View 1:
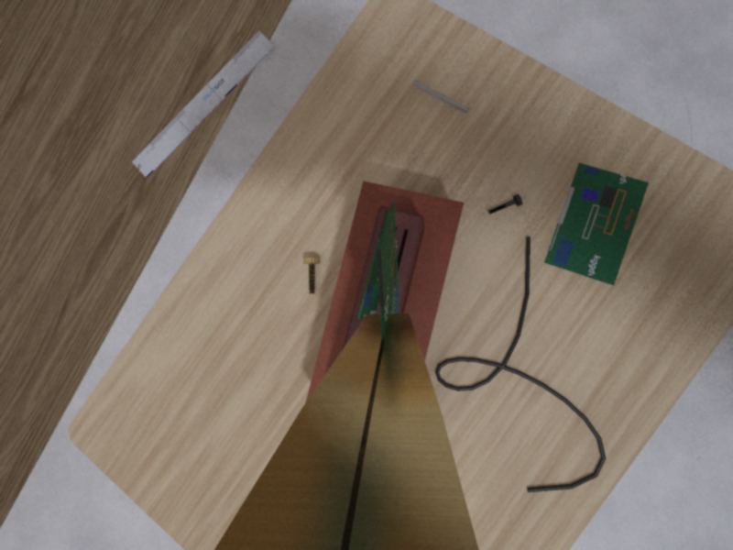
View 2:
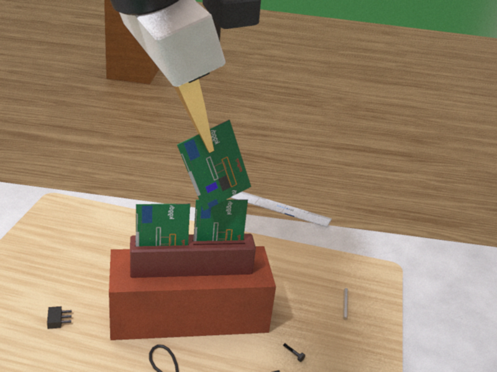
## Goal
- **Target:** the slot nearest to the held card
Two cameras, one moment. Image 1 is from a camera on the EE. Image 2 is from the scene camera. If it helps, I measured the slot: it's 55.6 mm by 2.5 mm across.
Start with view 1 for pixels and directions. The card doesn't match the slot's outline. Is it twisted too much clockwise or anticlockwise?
anticlockwise
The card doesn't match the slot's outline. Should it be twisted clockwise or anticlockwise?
clockwise
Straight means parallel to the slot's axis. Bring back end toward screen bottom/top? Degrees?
Toward screen top, 22°
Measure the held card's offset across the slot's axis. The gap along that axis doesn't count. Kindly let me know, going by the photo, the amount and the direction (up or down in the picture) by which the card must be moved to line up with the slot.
Down, 2.4 mm
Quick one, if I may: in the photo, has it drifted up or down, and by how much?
Up, 2.4 mm
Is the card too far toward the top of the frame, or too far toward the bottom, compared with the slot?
Too far toward the top
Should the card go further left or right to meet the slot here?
left
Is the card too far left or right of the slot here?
right
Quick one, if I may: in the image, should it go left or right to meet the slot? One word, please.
left
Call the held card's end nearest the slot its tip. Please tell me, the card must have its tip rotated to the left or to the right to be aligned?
To the right.
